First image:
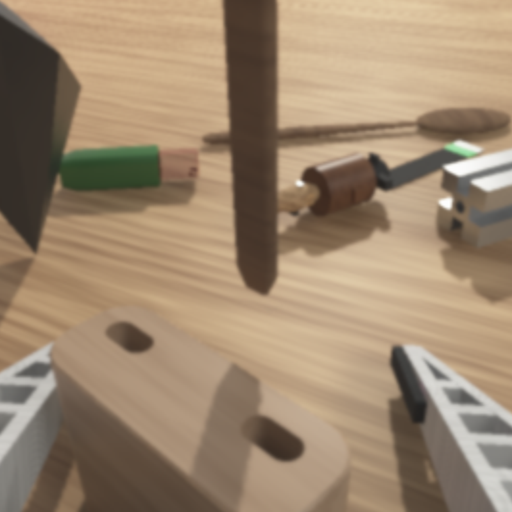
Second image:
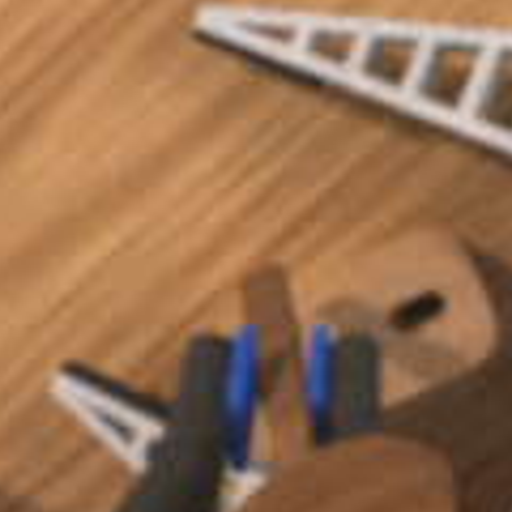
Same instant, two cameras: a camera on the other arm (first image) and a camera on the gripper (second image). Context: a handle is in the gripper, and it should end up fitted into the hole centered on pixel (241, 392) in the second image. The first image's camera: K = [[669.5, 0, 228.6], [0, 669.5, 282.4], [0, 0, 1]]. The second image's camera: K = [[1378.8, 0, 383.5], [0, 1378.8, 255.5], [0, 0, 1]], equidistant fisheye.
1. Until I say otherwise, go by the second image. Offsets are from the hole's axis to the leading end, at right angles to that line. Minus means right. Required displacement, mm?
4.4 mm
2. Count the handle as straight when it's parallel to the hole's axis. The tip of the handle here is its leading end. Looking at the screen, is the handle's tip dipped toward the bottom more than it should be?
No
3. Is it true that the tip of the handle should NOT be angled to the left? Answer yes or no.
yes
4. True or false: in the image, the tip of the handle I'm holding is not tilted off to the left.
False
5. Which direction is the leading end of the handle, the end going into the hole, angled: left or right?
left
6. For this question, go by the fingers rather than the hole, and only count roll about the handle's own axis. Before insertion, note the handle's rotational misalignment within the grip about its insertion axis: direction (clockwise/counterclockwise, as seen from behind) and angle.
Counterclockwise, 30°
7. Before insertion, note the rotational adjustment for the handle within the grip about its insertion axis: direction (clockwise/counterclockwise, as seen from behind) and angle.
Clockwise, 30°
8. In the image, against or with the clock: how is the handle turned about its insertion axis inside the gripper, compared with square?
against the clock
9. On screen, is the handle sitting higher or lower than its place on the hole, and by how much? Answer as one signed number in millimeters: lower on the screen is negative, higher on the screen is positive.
+22.5 mm
